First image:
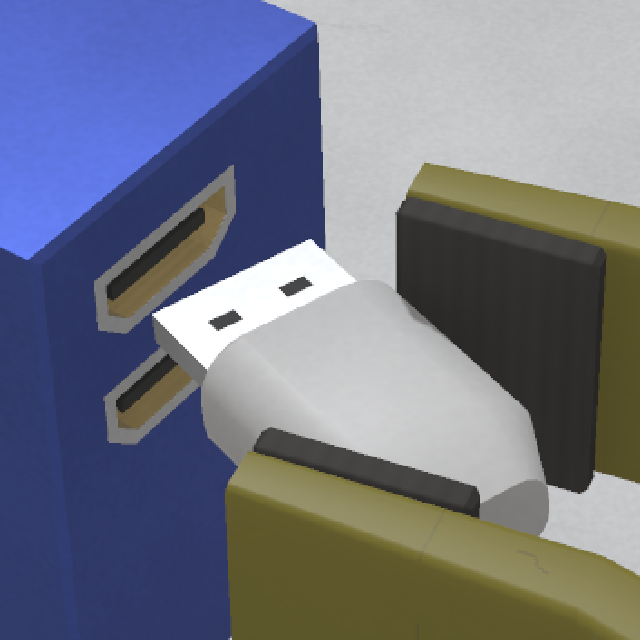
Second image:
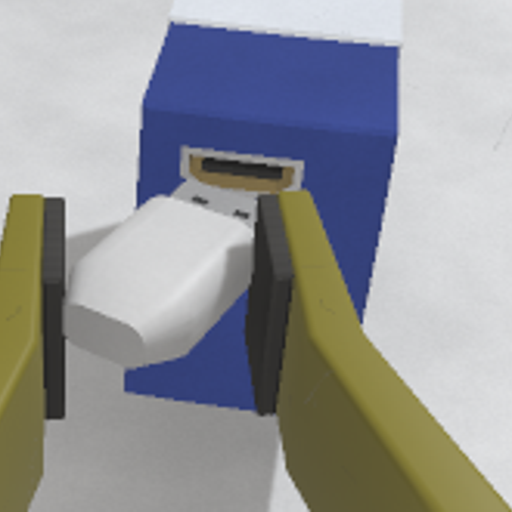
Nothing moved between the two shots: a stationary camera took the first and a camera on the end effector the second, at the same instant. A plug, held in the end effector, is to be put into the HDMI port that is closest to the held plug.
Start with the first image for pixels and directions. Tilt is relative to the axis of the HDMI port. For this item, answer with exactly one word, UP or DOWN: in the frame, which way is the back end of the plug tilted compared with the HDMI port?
DOWN
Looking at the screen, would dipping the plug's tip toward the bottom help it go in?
Yes
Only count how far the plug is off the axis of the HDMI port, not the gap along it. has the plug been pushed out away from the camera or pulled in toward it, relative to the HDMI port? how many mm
pushed out away from the camera, 1 mm
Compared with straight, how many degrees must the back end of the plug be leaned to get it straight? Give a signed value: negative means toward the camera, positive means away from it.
+16°
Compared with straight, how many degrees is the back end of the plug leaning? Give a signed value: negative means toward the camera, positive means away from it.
-16°
